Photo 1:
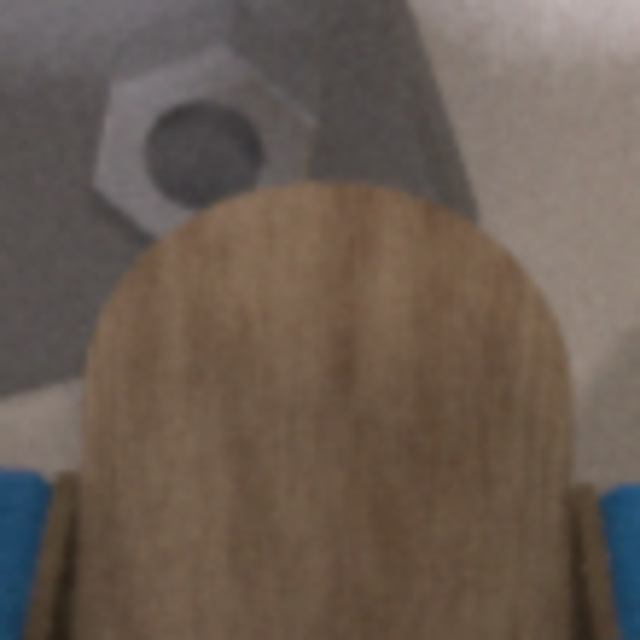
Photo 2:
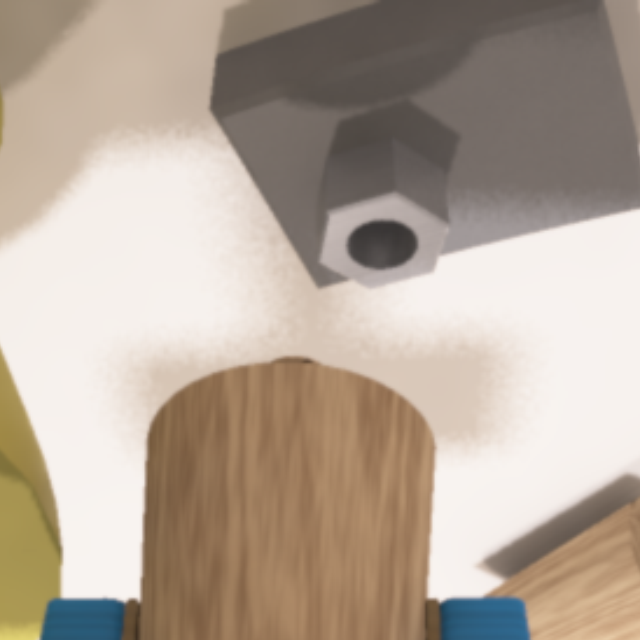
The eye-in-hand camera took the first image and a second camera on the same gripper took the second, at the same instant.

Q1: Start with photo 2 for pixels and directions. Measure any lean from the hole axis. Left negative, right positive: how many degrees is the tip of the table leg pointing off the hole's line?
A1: 2°
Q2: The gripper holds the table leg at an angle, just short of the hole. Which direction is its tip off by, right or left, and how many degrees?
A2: Right, 2 degrees
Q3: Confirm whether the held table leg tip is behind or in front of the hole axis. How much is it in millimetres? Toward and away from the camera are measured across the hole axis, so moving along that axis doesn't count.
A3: in front, 2.0 mm
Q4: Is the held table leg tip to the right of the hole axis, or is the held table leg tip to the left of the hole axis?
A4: left
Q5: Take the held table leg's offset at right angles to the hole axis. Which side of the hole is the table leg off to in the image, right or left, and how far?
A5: Left, 10.0 mm
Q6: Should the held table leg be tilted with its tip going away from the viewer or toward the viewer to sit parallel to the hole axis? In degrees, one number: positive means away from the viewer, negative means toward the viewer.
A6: -1
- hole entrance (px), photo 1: [203, 156]
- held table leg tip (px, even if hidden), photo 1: [330, 324]
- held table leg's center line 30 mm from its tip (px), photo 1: [323, 584]
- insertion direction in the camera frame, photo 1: [0.06, -0.38, 0.92]
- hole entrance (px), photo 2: [382, 245]
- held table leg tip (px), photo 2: [295, 377]
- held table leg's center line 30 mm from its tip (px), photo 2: [282, 628]
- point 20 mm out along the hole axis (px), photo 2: [388, 372]
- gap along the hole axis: 21.9 mm
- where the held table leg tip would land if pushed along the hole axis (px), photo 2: [297, 235]
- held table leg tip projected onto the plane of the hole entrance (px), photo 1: [344, 188]
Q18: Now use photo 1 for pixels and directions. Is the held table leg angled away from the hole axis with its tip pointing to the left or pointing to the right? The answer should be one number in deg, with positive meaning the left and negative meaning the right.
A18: 2
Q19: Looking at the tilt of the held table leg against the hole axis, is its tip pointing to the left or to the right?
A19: left
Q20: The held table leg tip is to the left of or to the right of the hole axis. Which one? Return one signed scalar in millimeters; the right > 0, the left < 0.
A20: 10.2
